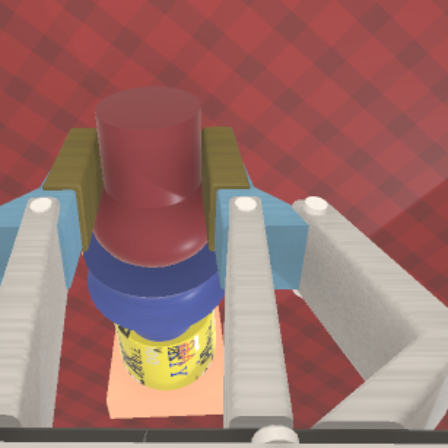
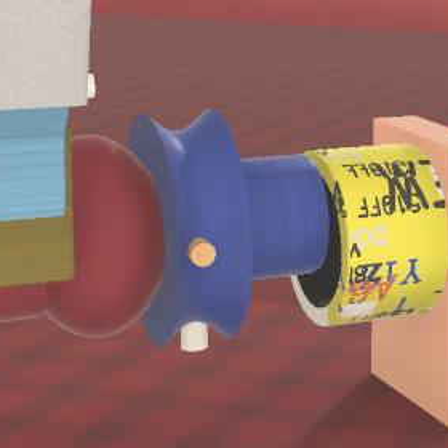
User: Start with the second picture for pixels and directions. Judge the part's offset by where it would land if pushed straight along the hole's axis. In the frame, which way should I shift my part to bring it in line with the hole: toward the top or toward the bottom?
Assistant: bottom

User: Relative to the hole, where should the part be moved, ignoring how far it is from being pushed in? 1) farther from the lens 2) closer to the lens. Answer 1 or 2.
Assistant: 1

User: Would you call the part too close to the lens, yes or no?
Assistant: Yes

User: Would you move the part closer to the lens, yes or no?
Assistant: No

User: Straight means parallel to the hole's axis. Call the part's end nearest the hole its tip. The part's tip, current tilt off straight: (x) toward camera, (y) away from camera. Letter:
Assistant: x

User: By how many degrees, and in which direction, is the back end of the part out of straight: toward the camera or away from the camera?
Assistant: 2.9°, away from the camera
